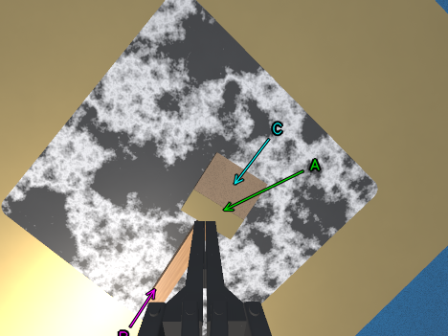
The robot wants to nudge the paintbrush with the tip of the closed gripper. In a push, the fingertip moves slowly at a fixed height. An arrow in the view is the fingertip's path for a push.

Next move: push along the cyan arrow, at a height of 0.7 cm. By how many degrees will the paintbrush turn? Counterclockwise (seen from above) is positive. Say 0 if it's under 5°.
0
